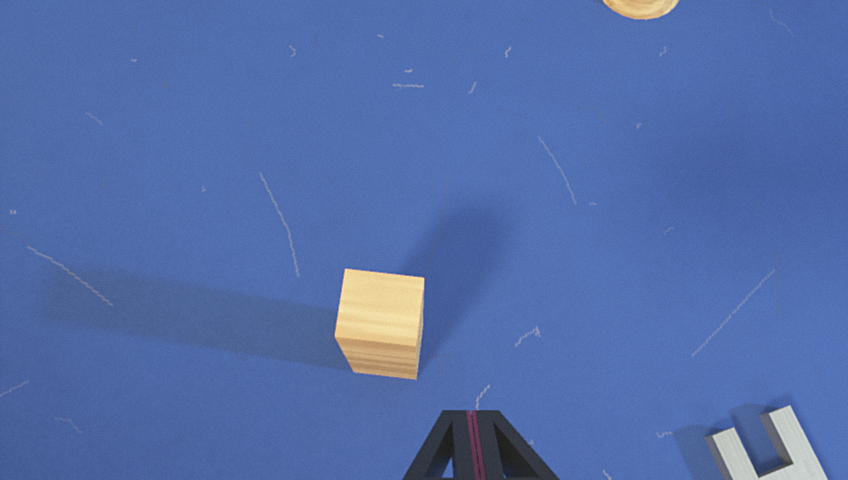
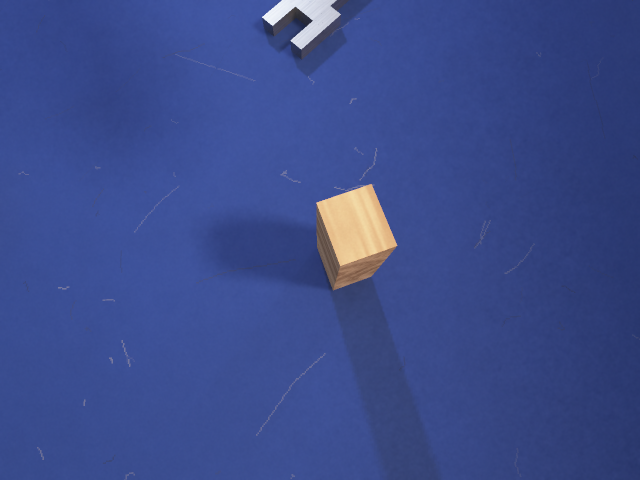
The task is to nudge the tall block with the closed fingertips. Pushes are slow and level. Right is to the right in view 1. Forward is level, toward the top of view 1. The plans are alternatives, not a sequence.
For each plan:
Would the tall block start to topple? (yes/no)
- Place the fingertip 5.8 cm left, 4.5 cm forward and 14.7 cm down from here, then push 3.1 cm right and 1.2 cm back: no
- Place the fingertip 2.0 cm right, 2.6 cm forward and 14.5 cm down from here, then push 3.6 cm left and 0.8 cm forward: no
